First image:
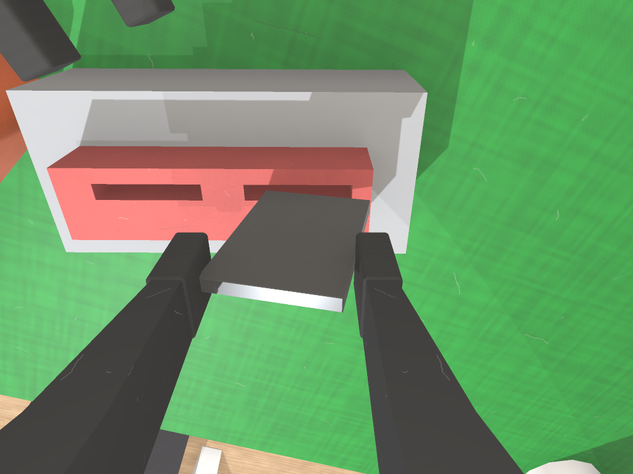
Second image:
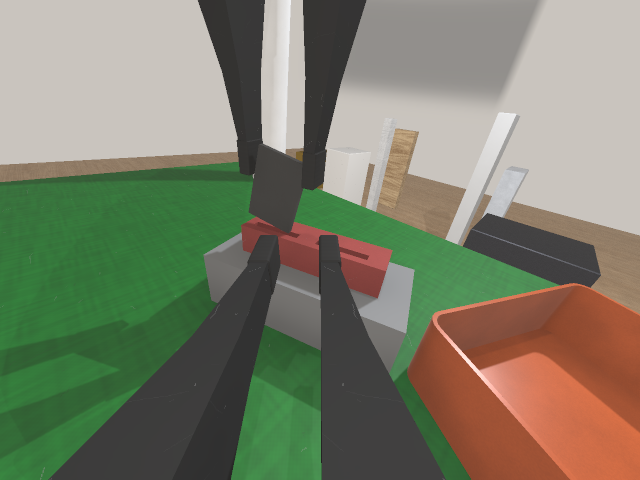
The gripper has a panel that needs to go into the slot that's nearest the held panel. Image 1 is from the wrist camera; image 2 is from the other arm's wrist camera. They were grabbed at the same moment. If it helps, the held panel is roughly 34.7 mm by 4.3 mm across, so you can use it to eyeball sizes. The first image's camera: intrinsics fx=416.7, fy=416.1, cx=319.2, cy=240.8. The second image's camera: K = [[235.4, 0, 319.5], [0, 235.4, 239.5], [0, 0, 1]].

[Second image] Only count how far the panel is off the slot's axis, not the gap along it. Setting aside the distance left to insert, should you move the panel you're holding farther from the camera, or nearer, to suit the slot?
Nearer

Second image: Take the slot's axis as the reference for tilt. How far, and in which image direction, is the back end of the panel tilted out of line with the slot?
10° to the right

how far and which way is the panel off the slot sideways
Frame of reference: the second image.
4.9 mm left

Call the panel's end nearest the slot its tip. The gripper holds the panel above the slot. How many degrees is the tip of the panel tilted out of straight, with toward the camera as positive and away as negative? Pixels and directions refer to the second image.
-7°

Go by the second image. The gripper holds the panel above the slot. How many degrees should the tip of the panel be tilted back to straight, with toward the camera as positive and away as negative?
+7°

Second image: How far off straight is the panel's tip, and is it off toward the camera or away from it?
7°, away from the camera
